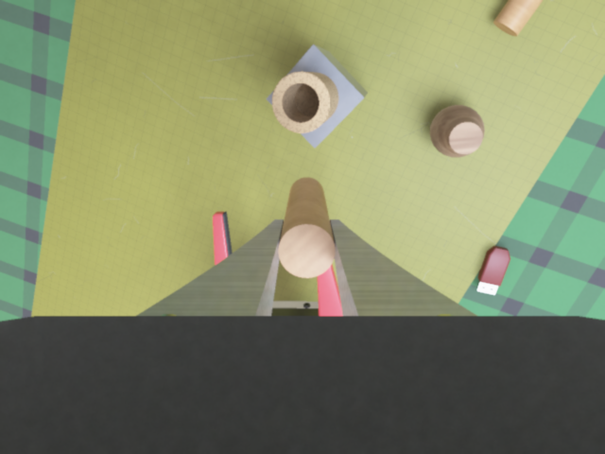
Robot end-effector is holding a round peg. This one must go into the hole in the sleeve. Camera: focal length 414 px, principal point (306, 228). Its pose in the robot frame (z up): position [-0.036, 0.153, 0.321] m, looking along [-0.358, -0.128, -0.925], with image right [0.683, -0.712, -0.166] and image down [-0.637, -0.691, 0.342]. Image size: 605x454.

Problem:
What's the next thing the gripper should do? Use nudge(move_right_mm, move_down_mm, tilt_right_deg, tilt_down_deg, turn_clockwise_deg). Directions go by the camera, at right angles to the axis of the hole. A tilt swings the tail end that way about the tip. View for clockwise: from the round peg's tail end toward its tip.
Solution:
nudge(-3.7, -44.0, -10, 4, 0)

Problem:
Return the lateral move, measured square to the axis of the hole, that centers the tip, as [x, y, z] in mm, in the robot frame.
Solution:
[29.2, 33.1, 0.0]

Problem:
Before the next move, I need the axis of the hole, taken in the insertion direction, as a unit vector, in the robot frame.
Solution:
[0.00, 0.00, -1.00]
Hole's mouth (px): (300, 103)
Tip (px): (306, 194)
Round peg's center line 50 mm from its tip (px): (306, 220)
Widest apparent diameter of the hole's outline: 40 px
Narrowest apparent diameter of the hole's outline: 37 px
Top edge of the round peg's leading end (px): (306, 177)
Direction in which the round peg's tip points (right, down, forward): [0.00, -0.29, 0.96]

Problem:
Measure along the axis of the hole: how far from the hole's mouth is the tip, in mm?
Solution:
Hard to tell when looking along the axis: probably 0 to 9 mm. A look from the side would settle it.
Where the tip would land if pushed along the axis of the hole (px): (308, 192)
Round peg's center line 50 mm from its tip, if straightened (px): (285, 228)
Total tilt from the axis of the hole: 10°
